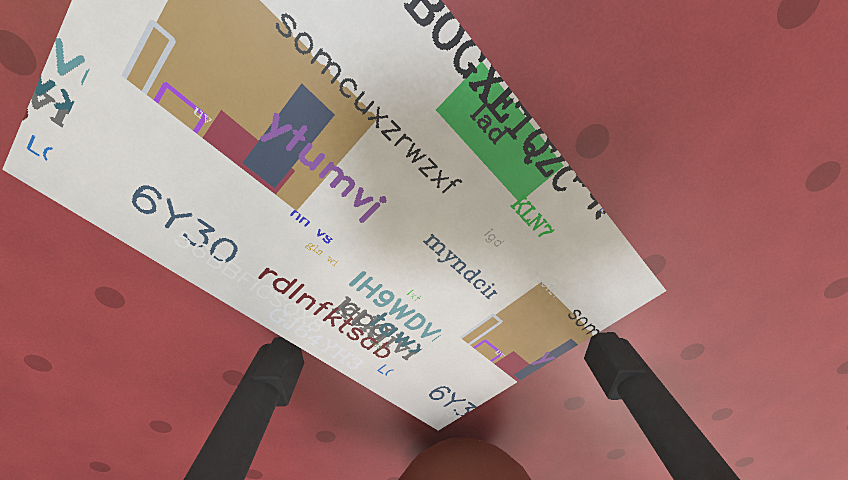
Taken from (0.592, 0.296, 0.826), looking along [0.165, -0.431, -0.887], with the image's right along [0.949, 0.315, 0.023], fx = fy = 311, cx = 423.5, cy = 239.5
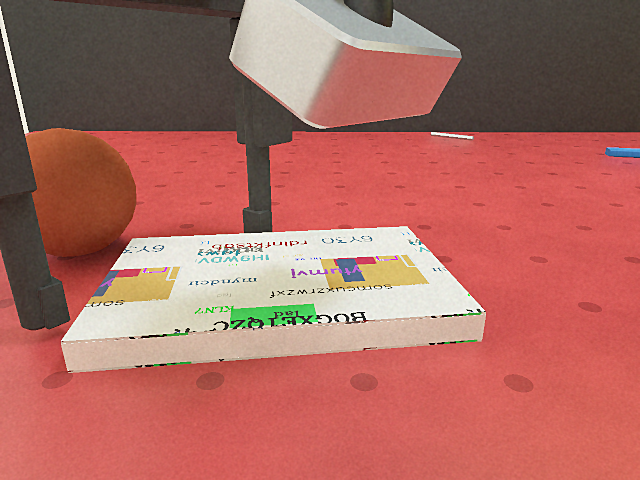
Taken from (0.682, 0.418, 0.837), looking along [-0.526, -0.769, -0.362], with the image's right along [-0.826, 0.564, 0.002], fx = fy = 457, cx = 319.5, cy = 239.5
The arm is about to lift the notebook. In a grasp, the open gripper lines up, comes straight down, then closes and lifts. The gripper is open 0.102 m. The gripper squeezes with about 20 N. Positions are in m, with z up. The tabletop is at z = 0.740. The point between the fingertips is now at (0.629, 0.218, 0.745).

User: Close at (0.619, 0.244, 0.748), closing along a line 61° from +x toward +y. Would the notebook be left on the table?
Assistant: No.
